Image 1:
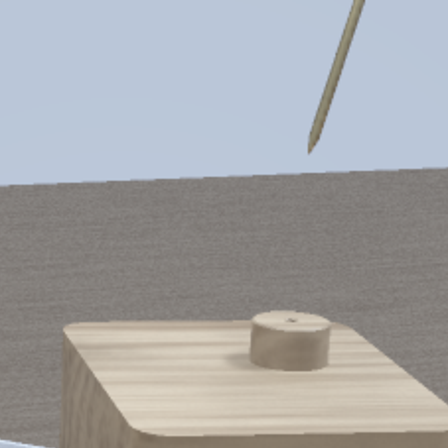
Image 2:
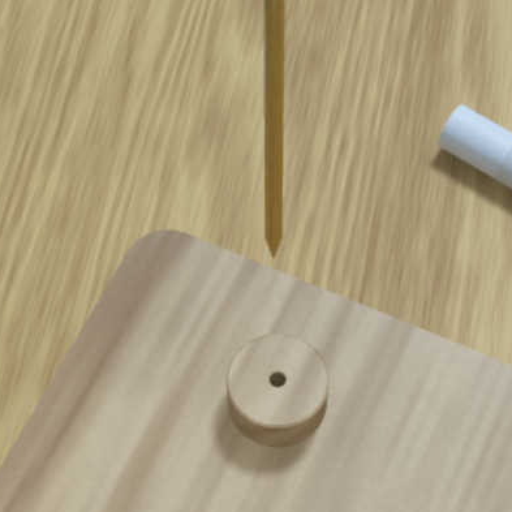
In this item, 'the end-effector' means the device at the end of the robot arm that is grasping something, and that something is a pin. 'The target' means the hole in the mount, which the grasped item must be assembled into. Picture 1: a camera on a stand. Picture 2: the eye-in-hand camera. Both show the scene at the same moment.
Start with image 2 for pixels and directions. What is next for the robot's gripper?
Tilt the pin's back end 19 degrees to the near side, pivoting on its tip. Shift the pin 0.6 mm right and 2.3 mm to the near side. Then guide it straight in.
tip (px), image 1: [308, 154]
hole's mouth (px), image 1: [291, 320]
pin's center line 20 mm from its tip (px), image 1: [338, 62]
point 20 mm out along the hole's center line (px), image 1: [297, 228]
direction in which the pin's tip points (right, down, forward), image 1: [-0.31, 0.95, 0.10]
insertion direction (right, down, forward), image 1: [-0.04, 0.95, 0.30]
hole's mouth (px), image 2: [277, 379]
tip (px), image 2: [273, 257]
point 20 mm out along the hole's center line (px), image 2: [277, 324]
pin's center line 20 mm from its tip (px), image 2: [273, 129]
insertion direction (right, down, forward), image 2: [0.00, 0.37, 0.93]
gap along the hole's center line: 35.5 mm
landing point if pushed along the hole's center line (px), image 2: [273, 366]
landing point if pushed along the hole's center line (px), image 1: [297, 318]
